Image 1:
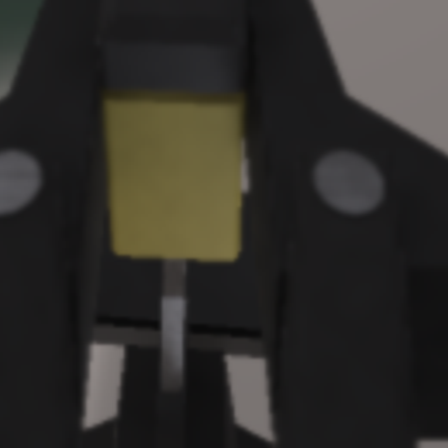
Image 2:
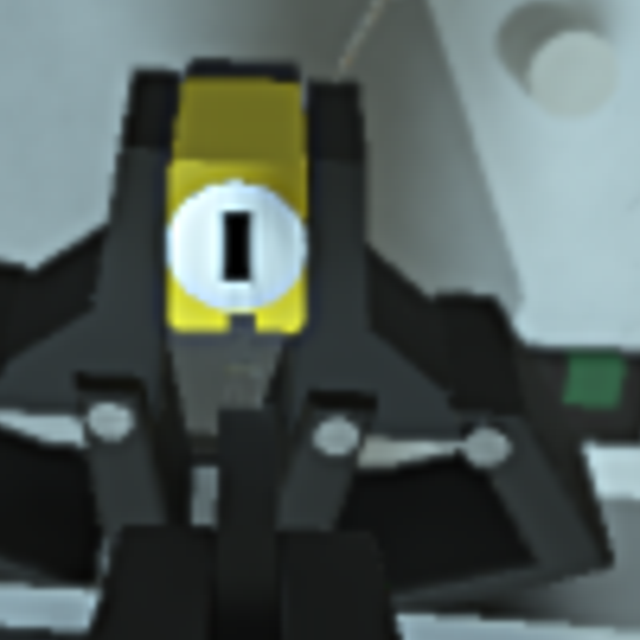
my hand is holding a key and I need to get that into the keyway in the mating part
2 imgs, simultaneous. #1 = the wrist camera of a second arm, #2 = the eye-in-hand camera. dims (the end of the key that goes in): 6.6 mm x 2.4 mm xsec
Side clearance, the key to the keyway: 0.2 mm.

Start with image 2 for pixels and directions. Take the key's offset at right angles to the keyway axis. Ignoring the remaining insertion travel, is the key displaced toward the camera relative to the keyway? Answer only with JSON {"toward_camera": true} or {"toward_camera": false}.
{"toward_camera": true}
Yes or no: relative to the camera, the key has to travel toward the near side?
No
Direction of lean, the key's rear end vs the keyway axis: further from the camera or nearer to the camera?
further
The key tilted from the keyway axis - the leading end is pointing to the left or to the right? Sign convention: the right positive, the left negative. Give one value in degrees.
-1
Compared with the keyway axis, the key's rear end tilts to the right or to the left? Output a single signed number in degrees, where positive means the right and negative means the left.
1
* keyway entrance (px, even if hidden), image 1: (178, 170)
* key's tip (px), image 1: (175, 250)
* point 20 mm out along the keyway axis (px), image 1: (180, 278)
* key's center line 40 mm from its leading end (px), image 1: (171, 436)
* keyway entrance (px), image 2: (236, 247)
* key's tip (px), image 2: (240, 323)
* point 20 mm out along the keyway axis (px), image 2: (232, 356)
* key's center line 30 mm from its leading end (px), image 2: (243, 573)
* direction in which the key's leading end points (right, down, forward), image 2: [0.02, -0.28, 0.96]
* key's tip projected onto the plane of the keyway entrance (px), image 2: (243, 236)
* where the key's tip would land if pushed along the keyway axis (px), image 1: (173, 160)
